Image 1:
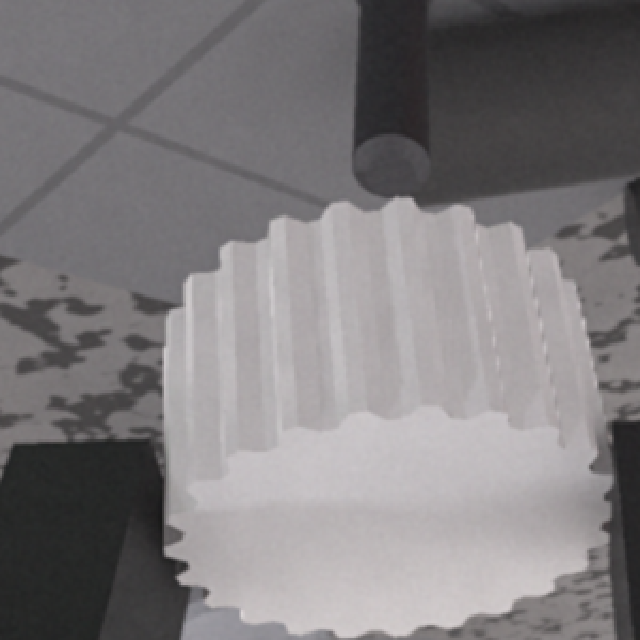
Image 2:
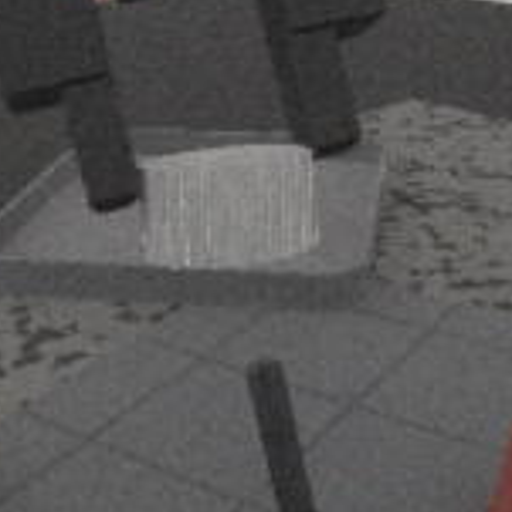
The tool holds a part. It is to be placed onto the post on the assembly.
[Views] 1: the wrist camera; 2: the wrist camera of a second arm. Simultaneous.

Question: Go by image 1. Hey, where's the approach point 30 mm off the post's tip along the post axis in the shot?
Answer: (387, 402)

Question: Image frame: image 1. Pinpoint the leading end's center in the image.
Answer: (377, 344)

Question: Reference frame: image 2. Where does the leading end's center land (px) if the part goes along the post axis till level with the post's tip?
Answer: (257, 362)

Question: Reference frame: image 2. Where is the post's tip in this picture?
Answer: (262, 361)

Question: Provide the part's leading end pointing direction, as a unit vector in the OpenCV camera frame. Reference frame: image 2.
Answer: [0.08, 0.96, 0.26]

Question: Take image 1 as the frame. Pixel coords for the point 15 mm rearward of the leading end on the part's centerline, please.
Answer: (393, 496)

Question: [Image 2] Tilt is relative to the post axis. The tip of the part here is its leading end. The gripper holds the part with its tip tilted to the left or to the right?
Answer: The tip is tilted to the left.

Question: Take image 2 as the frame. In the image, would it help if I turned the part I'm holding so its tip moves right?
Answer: Yes

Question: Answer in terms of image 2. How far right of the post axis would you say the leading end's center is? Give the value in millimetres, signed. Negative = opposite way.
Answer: -1.0

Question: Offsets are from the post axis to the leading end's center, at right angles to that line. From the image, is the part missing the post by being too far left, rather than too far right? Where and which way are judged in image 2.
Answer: Yes

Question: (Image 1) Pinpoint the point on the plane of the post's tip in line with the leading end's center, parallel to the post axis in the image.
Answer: (381, 170)

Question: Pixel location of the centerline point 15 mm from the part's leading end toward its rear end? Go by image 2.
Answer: (225, 174)

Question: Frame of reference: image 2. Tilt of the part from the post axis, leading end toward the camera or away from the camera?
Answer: away

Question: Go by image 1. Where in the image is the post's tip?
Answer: (391, 175)

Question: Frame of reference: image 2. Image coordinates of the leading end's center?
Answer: (232, 248)

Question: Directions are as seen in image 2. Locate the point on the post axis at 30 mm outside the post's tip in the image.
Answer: (230, 217)

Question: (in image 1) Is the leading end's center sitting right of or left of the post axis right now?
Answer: left
